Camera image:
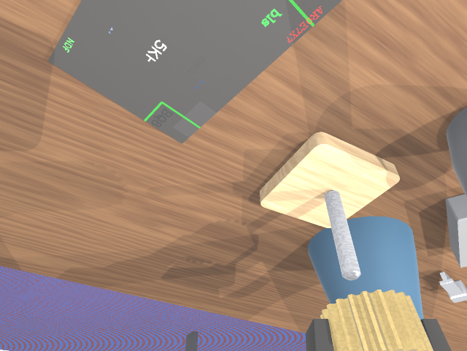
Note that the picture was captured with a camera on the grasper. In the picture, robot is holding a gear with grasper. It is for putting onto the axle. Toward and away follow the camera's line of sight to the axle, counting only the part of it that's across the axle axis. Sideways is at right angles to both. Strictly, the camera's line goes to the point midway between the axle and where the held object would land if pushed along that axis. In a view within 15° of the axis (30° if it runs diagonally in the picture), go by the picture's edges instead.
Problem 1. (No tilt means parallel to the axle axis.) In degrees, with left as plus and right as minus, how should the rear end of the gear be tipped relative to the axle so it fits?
+4°
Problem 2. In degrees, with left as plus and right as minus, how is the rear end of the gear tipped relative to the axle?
-4°
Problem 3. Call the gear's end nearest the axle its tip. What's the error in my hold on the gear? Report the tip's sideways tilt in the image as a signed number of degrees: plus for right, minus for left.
-4°
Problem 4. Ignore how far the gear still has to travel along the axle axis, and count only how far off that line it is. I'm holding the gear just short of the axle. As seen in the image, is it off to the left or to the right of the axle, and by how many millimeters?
To the right, 1.6 mm
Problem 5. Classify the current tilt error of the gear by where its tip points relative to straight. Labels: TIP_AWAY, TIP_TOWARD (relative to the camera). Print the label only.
TIP_AWAY
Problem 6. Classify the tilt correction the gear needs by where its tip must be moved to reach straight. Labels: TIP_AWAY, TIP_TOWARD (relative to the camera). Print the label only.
TIP_TOWARD
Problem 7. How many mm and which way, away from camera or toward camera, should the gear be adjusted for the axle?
5.4 mm away from the camera.
